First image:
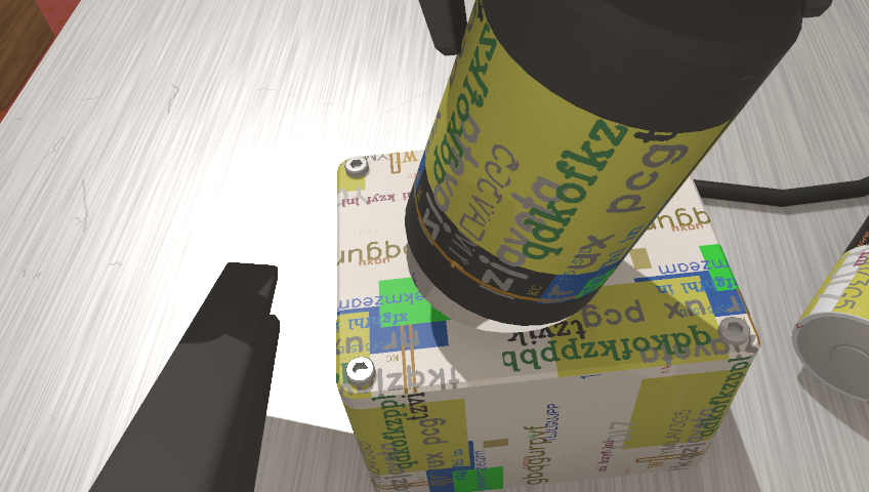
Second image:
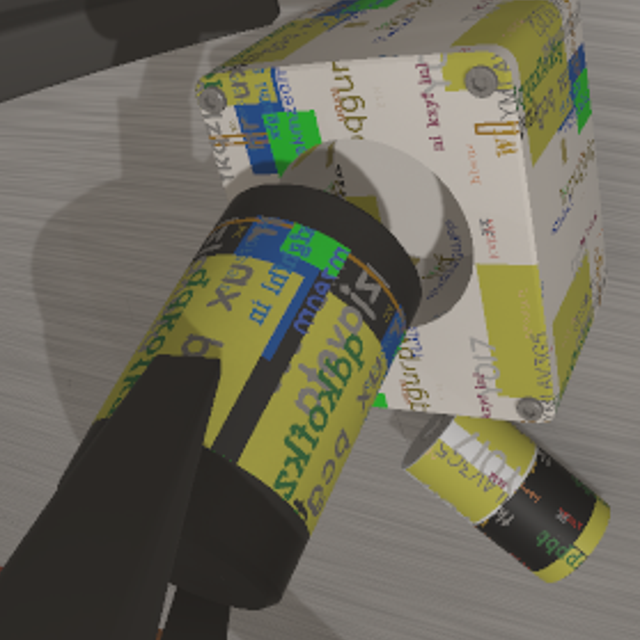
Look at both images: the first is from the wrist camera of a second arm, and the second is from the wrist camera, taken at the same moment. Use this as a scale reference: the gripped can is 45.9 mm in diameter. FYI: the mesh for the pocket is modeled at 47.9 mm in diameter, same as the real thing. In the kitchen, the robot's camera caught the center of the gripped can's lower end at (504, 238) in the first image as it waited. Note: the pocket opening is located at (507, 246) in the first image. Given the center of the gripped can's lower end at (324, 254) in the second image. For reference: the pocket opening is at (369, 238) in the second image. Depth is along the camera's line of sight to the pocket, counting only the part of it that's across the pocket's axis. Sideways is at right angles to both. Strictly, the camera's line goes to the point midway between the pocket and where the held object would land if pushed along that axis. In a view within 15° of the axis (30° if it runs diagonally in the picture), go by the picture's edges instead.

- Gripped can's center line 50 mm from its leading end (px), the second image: (217, 450)
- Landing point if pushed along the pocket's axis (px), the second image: (344, 232)
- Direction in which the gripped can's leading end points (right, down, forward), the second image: [0.36, -0.82, 0.44]
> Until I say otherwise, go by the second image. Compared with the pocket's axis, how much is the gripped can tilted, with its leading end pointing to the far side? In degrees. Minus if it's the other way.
-16
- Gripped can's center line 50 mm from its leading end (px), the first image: (597, 66)
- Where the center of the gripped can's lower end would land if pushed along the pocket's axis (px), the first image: (504, 266)
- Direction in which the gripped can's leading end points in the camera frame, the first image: [-0.24, 0.57, 0.79]
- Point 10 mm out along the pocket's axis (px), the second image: (350, 261)
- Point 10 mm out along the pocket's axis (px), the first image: (507, 218)
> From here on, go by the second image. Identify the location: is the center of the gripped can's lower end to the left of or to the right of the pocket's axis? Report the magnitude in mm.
Left, 5 mm
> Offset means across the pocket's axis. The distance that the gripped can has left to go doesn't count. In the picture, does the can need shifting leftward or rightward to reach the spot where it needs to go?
It needs shifting rightward.
